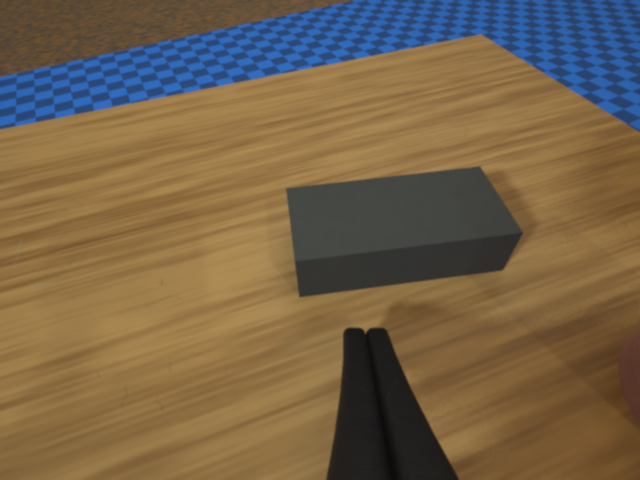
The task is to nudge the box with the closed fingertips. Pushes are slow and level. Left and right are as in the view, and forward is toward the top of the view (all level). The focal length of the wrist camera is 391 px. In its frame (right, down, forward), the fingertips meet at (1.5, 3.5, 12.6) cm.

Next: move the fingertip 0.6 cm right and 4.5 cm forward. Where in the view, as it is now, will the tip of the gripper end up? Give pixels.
(371, 242)

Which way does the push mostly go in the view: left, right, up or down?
up

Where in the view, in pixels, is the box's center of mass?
(393, 229)

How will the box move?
It slides, and turns clockwise by about 15° (seen from above).
